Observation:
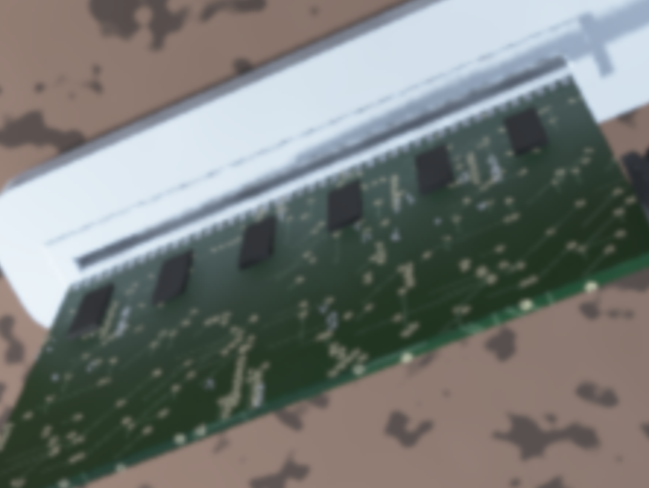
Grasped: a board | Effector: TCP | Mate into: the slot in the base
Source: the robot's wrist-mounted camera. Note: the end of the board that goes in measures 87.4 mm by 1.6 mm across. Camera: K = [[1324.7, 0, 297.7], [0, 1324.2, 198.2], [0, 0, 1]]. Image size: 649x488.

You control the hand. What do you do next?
It's lined up and straight, so slide it straight in.
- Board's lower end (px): [312, 186]
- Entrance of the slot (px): [312, 166]
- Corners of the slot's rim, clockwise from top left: [83, 256], [555, 57], [560, 70], [89, 267]
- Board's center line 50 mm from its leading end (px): [300, 336]
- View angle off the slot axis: 21°
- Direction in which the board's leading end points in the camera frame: [0.04, -0.38, 0.93]
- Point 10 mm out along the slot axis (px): [310, 189]
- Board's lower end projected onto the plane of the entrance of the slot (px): [314, 166]
